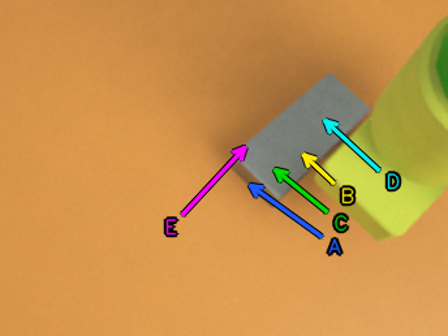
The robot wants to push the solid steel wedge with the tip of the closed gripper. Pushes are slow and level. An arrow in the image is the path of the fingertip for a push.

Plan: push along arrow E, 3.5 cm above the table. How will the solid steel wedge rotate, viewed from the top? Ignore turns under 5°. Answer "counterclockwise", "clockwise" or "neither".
clockwise
